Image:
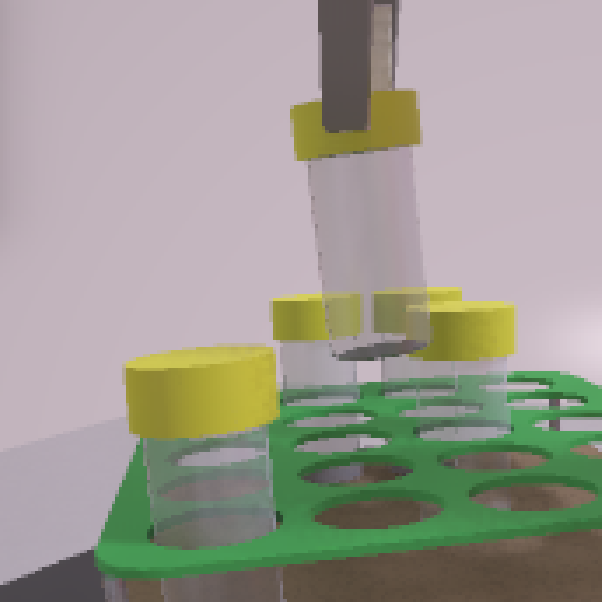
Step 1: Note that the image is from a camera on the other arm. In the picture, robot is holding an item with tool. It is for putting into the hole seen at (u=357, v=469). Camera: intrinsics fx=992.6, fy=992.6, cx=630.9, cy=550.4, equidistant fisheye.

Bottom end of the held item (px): (382, 350)

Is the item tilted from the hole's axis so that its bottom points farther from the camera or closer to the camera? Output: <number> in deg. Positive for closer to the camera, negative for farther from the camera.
-3

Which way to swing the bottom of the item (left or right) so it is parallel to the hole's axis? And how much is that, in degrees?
Left, 6°

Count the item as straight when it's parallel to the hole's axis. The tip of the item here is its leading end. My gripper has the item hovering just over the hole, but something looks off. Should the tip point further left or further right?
Further left.
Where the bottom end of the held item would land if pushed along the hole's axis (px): (387, 455)
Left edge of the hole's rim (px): (298, 473)
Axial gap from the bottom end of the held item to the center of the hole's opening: 30.4 mm
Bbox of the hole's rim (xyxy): [298, 454, 416, 485]
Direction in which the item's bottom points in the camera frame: [0.07, 0.92, 0.39]

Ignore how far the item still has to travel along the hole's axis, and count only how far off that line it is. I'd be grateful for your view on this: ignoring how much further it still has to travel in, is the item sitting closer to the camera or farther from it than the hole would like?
farther

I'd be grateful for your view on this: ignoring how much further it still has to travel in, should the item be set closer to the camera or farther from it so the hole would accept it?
closer
